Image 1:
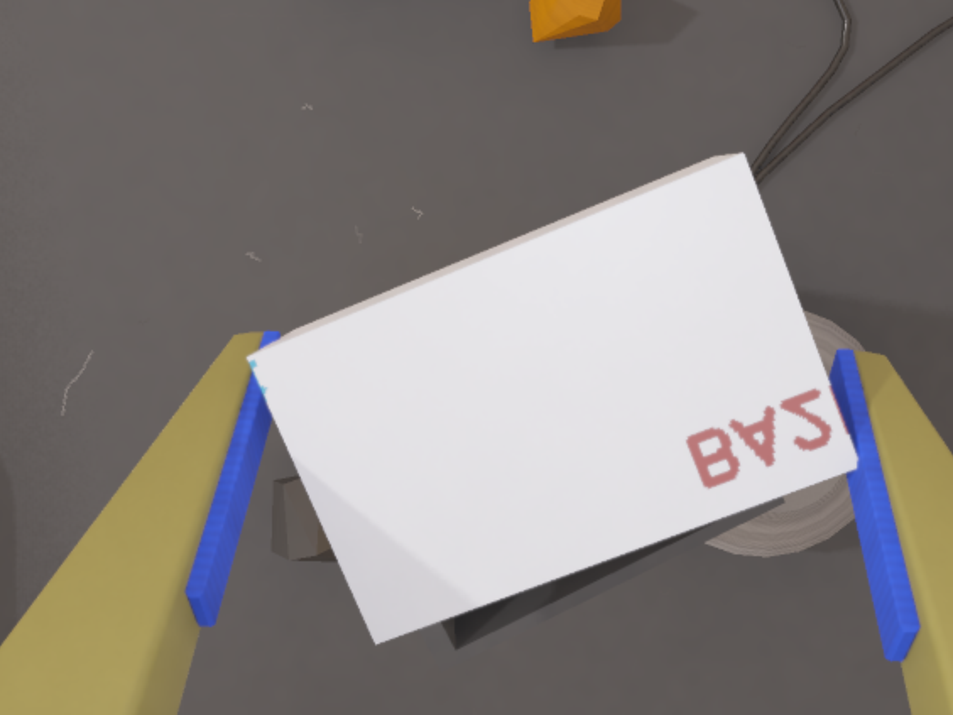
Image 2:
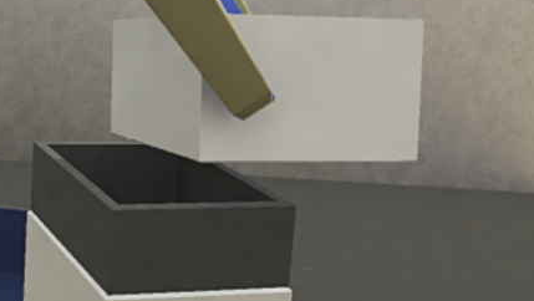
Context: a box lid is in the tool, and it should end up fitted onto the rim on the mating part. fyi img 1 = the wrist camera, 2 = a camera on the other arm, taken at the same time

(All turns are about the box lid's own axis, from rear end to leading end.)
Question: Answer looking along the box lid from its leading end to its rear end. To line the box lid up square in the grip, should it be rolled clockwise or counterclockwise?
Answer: counterclockwise

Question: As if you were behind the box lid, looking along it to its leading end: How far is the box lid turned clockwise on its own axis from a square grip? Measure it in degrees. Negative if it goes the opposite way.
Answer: -24

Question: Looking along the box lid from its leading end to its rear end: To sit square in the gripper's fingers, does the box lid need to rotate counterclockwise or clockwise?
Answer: counterclockwise
